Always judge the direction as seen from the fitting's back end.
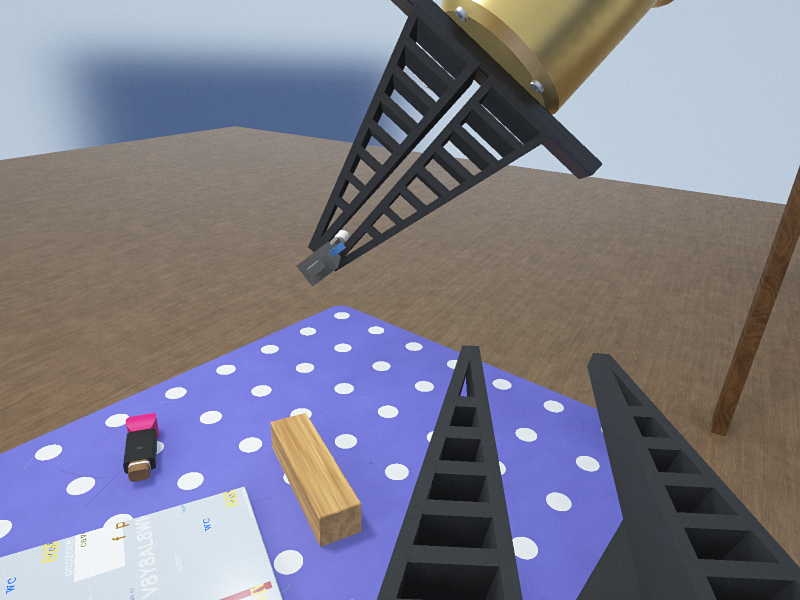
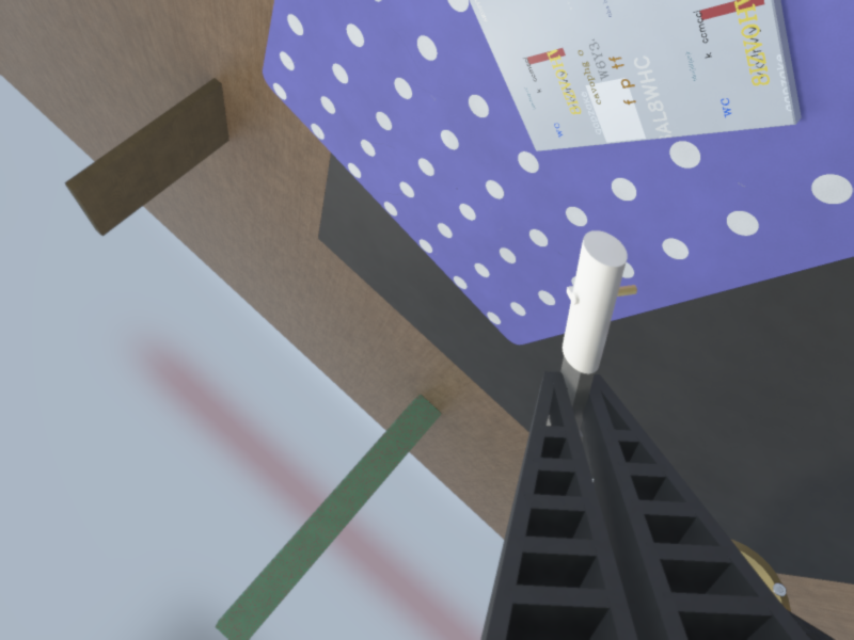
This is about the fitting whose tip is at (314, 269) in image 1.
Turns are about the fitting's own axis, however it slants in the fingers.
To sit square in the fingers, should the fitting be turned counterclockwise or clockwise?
clockwise
